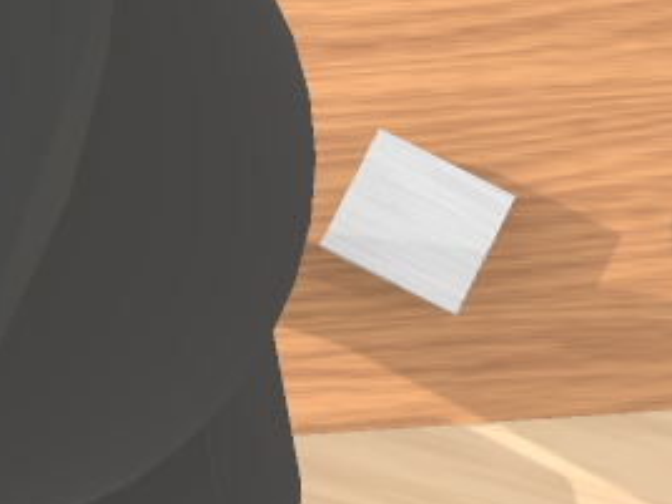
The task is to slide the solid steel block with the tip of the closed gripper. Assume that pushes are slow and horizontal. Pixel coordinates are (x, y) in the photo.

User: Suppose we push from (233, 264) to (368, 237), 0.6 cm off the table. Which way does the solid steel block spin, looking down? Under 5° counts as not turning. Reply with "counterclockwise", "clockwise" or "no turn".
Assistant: no turn

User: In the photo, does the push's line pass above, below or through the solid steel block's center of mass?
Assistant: Through it

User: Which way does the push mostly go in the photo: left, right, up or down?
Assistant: right
